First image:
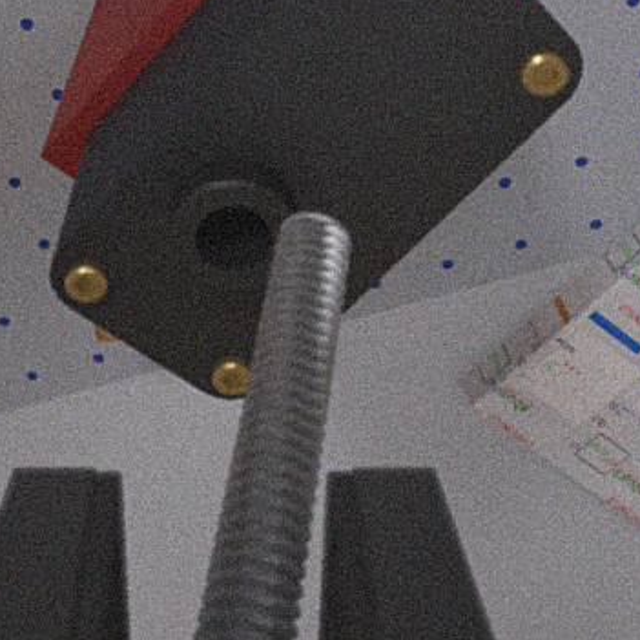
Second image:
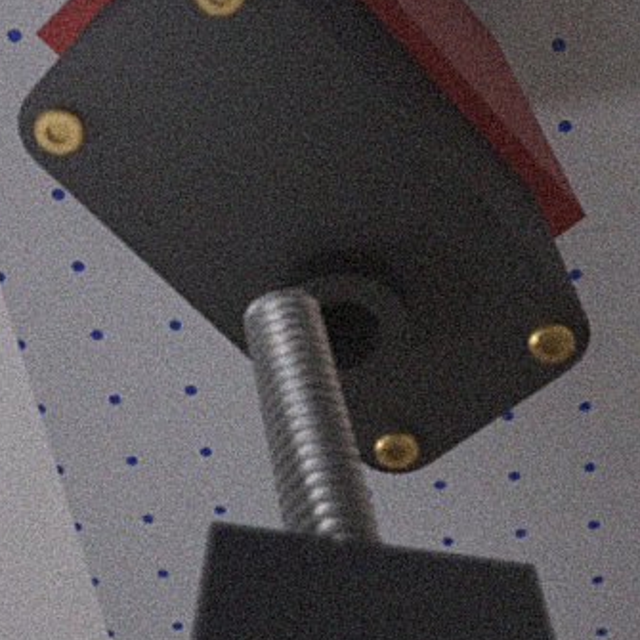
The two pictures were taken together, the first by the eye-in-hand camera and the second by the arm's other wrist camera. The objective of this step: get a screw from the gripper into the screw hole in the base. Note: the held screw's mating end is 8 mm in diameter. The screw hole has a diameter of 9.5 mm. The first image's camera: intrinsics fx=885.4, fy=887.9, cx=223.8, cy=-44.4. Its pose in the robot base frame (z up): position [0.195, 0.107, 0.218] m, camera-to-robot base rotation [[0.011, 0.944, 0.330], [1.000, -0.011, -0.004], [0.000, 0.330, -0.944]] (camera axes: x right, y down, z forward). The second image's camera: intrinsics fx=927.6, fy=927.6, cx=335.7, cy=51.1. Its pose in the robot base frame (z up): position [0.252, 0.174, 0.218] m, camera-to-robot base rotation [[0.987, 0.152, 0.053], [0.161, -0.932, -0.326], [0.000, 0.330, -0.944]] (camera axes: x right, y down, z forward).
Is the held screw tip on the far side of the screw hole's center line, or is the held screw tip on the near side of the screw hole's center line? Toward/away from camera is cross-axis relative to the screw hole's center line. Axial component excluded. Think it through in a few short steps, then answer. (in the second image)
The second image: tip at (281, 313), screw hole at (342, 335)
The first image: tip at (315, 234), screw hole at (233, 239)
Let g be the gap along the axis, d the offset away from the second image's camera, and s the offset to the right in the second image
s ≈ -6.8 mm
In the second image it looks -2.3 mm out along the axis: 0.59 g + 0.8 d + 0.04 s = -2.3
In the first image it looks 9.0 mm across the axis (right is positive): -0.99 d + 0.12 s = 9.0
Solving: g = 10.0 mm, d = -9.9 mm
Final answer: near side
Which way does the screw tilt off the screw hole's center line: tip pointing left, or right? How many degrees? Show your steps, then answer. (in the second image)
Tip at (281, 313)
20 mm back along its center line: (323, 495)
If it were straight, that would be at (267, 457)
The difference has a component of 56.6 px right
At about 11.85 px/mm, that's 56.6 / 11.85 = 4.8 mm
Its tail end leans asin(4.8 / 20) = 14° that way, so its tip points left
Final answer: left, 14°
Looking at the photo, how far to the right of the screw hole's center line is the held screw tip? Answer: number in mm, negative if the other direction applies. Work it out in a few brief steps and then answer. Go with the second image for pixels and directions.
Tip at (281, 313), screw hole at (342, 335)
Gap along the axis ≈ 10.0 mm
Pushed straight in, it lands at (286, 260)
Its miss has a component of 59.0 px left
Scale that way ≈ 8.69 px/mm
Offset = 59.0 / 8.69 = 6.8 mm
Final answer: -6.8
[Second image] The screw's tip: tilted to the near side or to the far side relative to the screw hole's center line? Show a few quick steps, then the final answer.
Tip at (281, 313)
20 mm back along its center line: (323, 495)
If it were straight, that would be at (267, 457)
The difference has a component of 48.4 px to the far side
At about 9.39 px/mm, that's 48.4 / 9.39 = 5.2 mm
Its tail end leans asin(5.2 / 20) = 15° that way, so its tip points to the near side
Final answer: near side
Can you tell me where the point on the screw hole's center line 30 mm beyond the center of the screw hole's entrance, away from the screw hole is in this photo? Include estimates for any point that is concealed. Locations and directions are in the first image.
(236, 447)
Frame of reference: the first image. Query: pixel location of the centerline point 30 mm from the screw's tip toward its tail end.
(264, 531)
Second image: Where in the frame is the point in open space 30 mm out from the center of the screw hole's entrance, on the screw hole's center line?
(344, 551)
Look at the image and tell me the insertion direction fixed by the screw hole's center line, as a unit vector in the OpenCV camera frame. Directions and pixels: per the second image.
[0.00, -0.33, 0.94]
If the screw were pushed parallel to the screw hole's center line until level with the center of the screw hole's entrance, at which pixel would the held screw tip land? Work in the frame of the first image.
(307, 182)
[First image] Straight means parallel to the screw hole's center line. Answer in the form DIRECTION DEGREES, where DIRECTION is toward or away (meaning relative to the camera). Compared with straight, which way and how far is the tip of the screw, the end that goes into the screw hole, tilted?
toward 15
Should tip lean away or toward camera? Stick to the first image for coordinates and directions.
away
